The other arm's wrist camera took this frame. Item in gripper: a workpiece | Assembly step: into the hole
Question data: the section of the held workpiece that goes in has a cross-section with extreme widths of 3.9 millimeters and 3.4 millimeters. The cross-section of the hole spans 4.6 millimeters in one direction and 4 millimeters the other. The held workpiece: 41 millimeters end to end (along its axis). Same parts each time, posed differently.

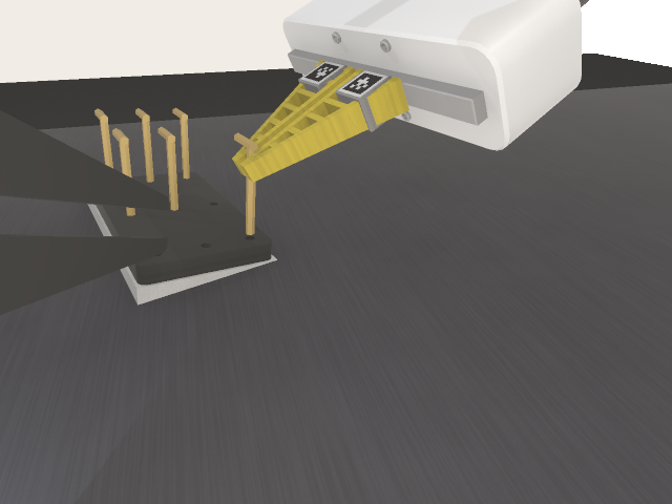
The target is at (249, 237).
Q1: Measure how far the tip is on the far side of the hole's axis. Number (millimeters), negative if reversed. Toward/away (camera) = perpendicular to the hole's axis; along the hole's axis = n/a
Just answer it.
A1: 0.0
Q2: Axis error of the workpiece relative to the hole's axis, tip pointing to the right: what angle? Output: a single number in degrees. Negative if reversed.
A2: 0
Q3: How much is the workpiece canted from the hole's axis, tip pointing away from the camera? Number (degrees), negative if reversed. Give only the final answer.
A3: 0
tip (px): (249, 233)
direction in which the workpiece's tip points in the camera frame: [-0.10, 0.89, 0.45]

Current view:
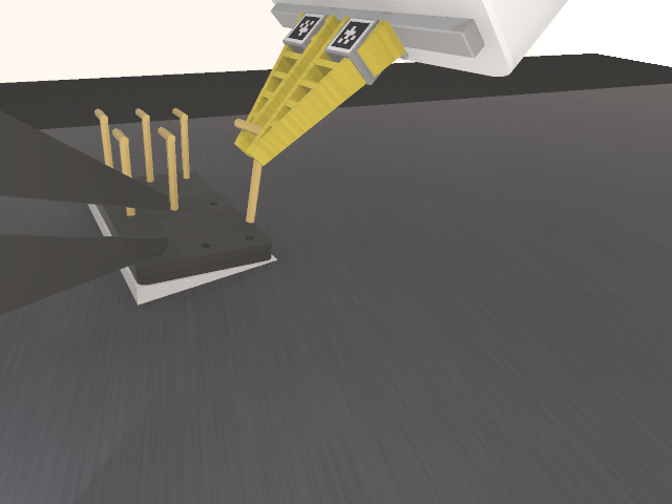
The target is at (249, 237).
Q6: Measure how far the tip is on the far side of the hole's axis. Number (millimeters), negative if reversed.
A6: -0.2
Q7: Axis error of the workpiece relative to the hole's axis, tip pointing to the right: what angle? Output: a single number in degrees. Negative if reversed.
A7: -6
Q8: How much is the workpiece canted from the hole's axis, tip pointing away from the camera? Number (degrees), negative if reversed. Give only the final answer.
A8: -1
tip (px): (250, 221)
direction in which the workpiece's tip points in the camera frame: [-0.20, 0.89, 0.41]

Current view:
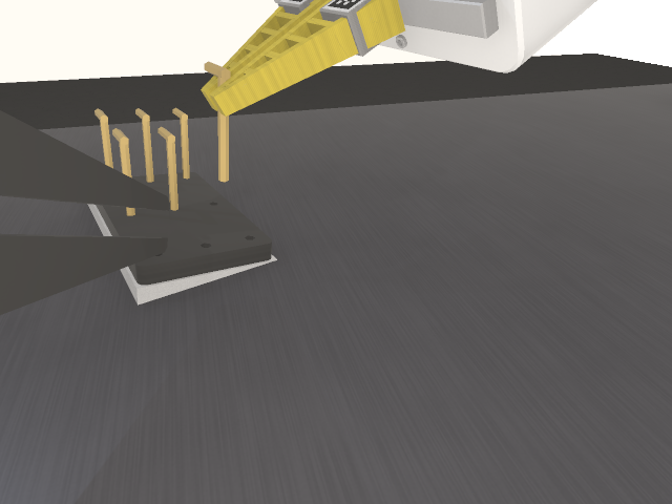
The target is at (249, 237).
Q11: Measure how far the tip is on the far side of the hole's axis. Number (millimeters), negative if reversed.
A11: -12.1
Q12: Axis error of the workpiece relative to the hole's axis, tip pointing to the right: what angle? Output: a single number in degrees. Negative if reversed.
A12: 0
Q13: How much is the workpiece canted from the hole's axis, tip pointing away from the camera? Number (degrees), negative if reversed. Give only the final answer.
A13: 1
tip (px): (223, 180)
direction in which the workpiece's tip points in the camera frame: [-0.11, 0.88, 0.46]

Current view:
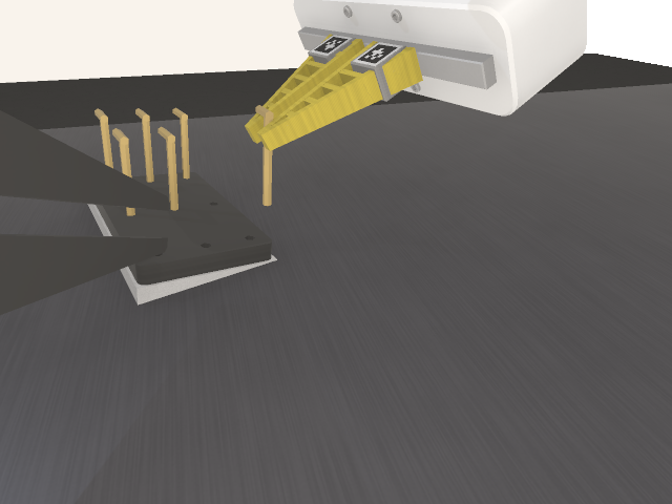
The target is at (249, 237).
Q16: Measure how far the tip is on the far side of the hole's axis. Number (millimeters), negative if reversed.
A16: 7.6
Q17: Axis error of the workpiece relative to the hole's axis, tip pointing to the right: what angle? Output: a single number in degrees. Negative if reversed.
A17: 1
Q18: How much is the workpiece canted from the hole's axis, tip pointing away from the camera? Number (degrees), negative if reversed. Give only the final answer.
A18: -2
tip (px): (266, 204)
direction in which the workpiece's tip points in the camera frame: [-0.07, 0.91, 0.42]
